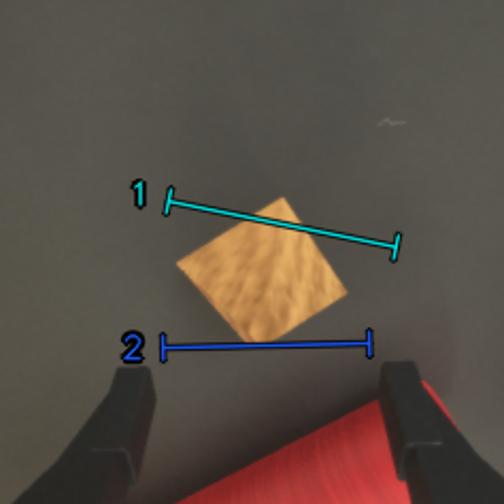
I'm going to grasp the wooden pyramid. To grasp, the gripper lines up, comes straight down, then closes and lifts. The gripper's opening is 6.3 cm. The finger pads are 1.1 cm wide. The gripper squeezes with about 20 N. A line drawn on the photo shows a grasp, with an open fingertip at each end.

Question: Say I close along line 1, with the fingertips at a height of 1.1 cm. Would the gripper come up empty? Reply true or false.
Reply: true
